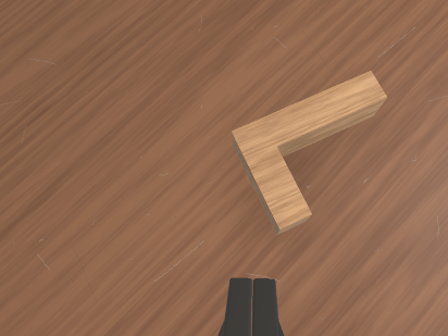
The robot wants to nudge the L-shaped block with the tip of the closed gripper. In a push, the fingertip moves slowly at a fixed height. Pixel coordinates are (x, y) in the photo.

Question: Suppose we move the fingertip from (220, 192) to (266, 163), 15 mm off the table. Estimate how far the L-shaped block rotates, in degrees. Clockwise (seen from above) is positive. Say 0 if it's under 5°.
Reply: 0
